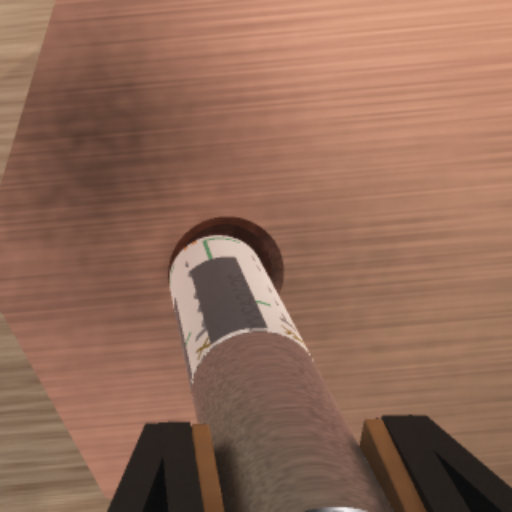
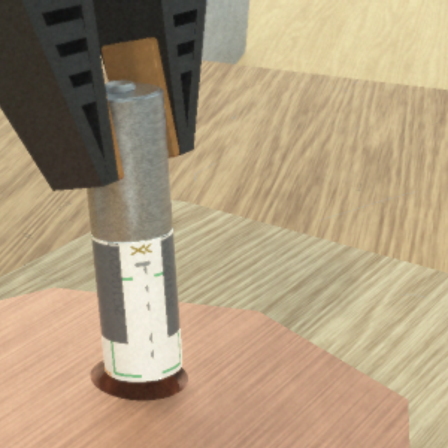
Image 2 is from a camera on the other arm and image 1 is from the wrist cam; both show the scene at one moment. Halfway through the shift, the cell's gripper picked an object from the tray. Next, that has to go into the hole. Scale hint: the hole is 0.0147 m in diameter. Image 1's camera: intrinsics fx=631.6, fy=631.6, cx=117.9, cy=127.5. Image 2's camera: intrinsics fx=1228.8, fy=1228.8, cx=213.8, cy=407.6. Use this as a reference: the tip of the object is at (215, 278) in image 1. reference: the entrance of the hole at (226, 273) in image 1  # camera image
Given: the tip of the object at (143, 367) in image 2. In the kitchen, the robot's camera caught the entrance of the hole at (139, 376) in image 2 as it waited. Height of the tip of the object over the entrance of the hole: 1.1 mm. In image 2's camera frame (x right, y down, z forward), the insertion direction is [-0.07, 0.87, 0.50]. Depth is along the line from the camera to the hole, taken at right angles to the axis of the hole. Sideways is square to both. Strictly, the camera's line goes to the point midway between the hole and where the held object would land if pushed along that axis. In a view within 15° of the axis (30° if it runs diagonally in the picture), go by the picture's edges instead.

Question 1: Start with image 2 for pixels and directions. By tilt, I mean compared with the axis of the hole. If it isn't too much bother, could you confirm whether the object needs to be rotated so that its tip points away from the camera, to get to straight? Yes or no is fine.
Yes
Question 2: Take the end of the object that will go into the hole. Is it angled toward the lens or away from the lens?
Toward the lens
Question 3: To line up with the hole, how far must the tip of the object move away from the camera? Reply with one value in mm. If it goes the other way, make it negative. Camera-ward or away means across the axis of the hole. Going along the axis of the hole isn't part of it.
-1.6
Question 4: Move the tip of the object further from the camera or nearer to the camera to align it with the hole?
Nearer
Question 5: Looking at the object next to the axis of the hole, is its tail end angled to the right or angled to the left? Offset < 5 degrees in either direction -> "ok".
Left
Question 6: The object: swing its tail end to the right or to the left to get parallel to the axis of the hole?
Right
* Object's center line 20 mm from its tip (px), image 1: (243, 355)
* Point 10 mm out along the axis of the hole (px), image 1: (239, 297)
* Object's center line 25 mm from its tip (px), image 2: (132, 236)
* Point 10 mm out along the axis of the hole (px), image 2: (141, 327)
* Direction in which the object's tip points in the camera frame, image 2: [0.05, 0.90, 0.44]
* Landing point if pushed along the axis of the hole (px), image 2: (143, 372)
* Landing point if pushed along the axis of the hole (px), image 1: (214, 275)
